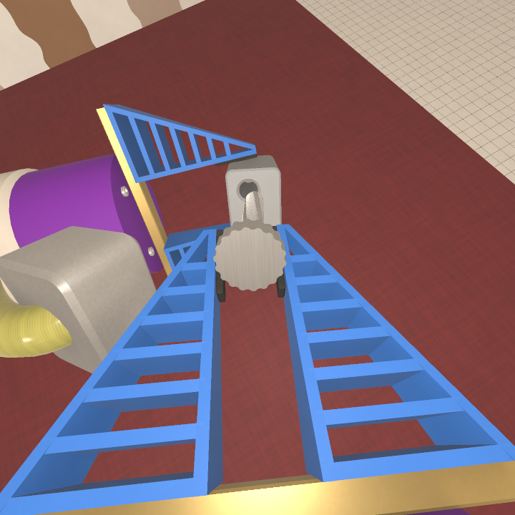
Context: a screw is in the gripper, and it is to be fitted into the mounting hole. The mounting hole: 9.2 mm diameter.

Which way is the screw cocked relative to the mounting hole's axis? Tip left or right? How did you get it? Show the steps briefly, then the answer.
Tip at (254, 199)
50 mm back along its center line: (250, 251)
If it were straight, that would be at (258, 253)
The difference has a component of 7.7 px left
At about 3.56 px/mm, that's 7.7 / 3.56 = 2.2 mm
Its back end leans asin(2.2 / 50) = 3° that way, so its tip points right
=> Right
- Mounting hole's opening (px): (248, 190)
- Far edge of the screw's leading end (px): (254, 208)
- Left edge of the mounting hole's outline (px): (239, 191)
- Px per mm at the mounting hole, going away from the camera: 2.1
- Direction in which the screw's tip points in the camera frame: [0.00, -0.47, 0.88]
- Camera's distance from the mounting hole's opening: 13.6 cm
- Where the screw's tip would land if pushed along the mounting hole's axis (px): (253, 191)
